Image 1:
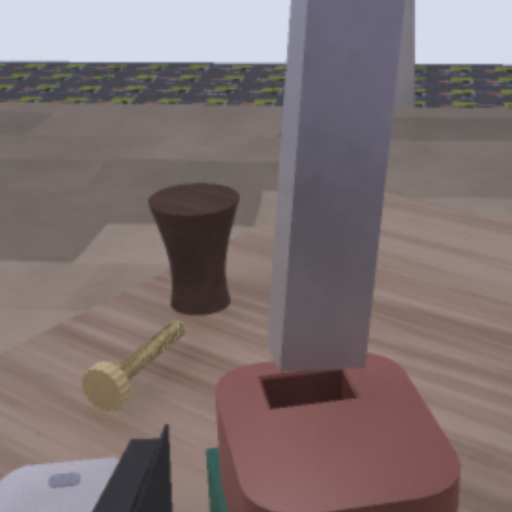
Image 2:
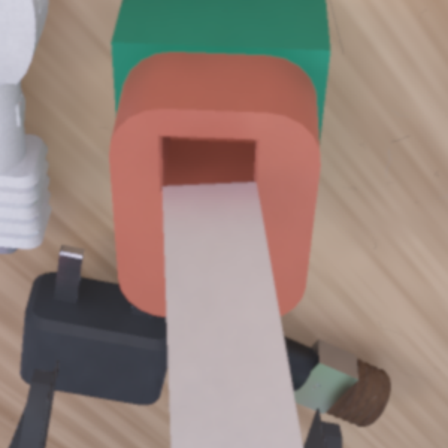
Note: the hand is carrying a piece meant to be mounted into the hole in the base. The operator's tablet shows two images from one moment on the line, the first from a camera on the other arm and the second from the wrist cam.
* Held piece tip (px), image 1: [315, 357]
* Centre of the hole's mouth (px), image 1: [307, 386]
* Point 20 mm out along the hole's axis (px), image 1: [306, 302]
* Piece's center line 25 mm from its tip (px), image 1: [325, 242]
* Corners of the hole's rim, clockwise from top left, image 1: [260, 377], [342, 367], [357, 396], [271, 407]
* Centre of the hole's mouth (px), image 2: [208, 167]
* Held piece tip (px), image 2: [209, 210]
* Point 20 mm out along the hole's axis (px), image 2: [202, 230]
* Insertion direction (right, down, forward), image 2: [0.05, -0.72, 0.70]
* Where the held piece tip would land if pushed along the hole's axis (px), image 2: [212, 182]
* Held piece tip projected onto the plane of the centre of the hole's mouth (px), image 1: [315, 395]

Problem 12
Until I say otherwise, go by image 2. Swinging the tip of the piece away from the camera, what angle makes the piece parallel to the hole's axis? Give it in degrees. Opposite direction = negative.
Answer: -3.6

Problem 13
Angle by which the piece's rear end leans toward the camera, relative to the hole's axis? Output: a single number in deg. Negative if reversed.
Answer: 3.6

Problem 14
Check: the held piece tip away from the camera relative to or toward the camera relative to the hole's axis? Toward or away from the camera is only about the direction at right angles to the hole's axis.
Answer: Away

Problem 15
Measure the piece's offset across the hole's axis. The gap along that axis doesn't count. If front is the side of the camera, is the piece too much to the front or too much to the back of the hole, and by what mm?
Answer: Too much to the back, 3.6 mm.

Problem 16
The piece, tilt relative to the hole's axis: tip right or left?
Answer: Left

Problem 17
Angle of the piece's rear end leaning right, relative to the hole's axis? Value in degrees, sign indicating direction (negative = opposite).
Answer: 5.8
